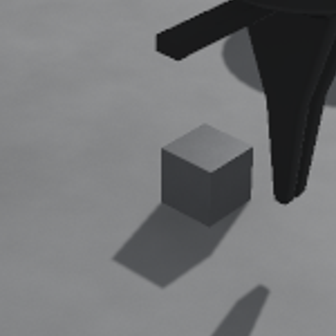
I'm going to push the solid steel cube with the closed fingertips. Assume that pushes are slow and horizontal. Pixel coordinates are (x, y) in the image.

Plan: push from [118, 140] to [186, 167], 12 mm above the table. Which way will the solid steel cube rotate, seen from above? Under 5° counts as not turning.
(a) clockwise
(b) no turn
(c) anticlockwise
b
